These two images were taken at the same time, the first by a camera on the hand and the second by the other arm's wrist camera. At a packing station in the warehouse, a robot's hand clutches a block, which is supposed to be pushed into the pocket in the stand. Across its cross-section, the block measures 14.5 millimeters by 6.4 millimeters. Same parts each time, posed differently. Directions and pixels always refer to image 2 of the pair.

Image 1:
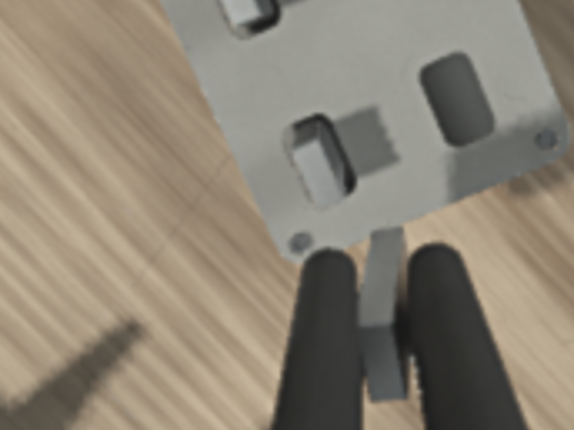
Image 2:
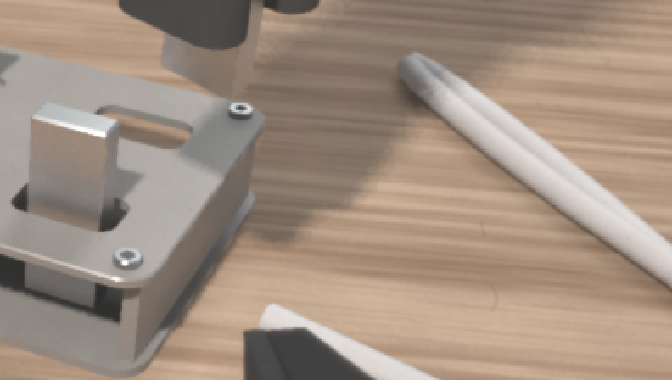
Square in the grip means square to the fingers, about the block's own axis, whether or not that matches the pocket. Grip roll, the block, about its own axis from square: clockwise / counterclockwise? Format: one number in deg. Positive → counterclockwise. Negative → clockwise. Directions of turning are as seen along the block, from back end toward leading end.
7

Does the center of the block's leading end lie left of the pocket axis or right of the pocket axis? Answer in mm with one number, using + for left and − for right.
-10.9

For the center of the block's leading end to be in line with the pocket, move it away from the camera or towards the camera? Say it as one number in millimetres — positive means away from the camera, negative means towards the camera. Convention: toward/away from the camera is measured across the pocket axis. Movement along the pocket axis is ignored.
30.7

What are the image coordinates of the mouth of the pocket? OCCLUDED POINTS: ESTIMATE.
(139, 126)

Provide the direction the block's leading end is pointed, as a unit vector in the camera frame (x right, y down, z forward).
[-0.04, 0.72, 0.69]

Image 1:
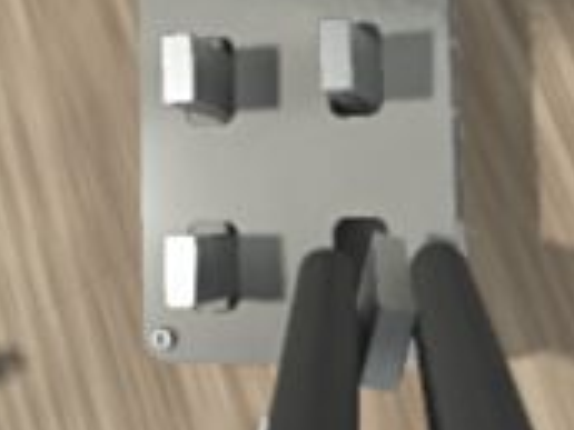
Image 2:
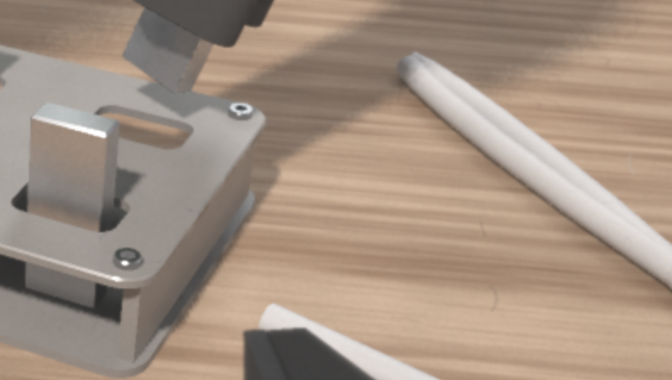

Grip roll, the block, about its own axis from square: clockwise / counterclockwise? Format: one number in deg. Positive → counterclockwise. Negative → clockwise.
-17

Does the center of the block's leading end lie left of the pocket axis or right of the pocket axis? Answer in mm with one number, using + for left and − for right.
-2.2

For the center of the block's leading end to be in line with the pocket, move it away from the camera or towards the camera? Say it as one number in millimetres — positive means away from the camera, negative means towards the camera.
-5.6

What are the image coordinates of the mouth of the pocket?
(139, 126)

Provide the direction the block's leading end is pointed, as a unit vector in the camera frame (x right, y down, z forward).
[-0.37, 0.80, 0.46]
